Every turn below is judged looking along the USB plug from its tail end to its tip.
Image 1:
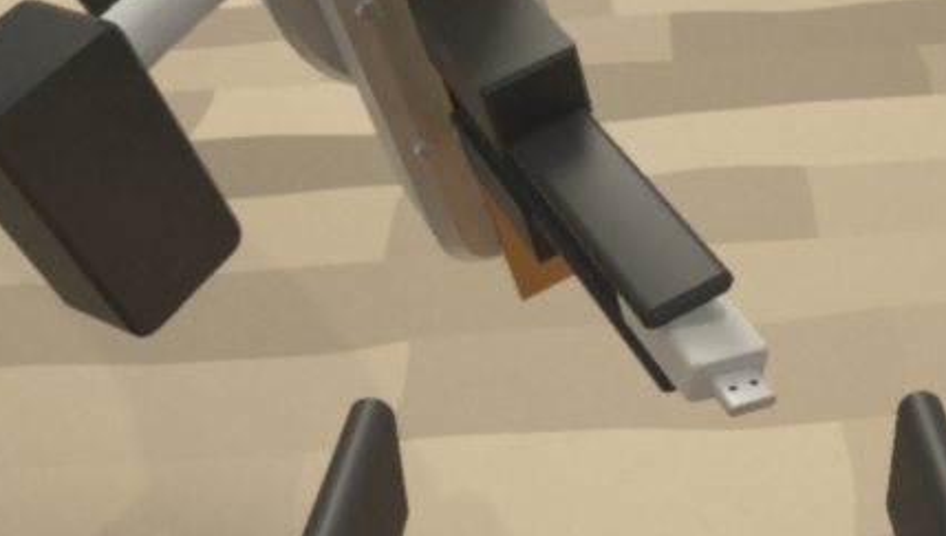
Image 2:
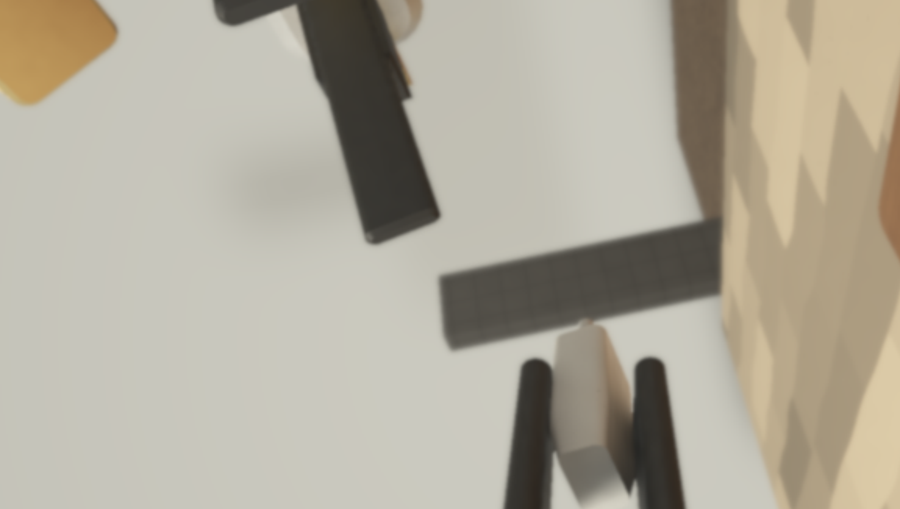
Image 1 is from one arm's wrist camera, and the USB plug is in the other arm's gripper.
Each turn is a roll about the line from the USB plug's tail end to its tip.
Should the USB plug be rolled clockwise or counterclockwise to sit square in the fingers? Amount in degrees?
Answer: clockwise, 20°
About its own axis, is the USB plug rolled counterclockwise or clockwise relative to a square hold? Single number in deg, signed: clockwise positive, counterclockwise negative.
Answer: -20
